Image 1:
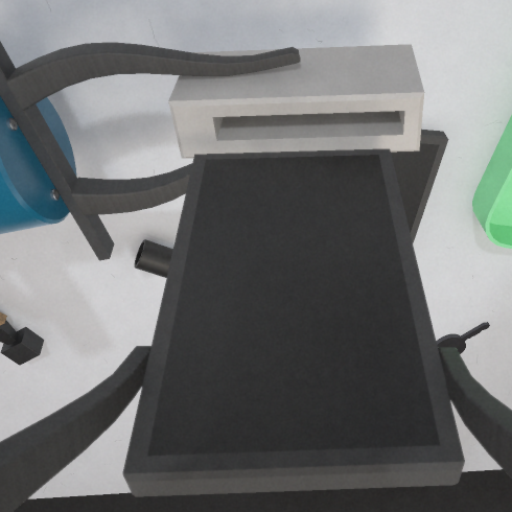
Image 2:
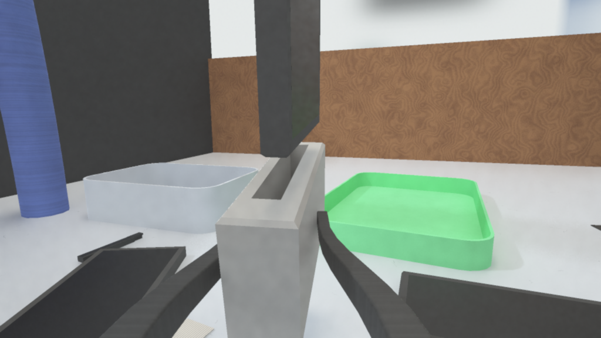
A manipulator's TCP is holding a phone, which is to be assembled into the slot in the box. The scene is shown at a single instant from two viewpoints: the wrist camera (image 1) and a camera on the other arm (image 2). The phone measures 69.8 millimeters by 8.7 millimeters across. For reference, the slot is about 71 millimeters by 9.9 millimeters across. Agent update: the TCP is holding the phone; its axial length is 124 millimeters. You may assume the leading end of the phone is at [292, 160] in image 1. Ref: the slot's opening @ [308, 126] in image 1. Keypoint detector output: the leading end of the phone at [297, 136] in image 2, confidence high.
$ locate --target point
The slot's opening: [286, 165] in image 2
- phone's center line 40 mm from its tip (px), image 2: [296, 27]
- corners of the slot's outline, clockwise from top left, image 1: [212, 117], [405, 110], [403, 134], [216, 140]

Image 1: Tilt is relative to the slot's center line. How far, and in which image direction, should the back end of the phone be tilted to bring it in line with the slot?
3° to the left

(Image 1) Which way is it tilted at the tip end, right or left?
left
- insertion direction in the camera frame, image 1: [0.01, -0.68, 0.73]
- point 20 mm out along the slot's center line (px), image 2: [285, 118]
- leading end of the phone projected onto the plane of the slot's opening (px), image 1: [294, 140]
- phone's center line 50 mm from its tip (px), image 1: [293, 249]
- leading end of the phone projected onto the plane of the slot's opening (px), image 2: [298, 170]

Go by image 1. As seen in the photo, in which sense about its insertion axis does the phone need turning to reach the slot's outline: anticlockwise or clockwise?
anticlockwise

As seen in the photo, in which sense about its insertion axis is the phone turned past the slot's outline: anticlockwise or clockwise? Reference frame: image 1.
clockwise
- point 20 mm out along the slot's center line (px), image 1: [307, 154]
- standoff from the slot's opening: 13.9 mm

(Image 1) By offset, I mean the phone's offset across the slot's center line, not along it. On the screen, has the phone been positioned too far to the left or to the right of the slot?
It has been positioned too far to the left.

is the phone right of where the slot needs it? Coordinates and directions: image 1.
no

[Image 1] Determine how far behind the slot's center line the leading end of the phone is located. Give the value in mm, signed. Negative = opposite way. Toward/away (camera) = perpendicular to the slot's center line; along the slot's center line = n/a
6.5

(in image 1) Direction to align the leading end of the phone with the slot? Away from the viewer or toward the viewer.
toward
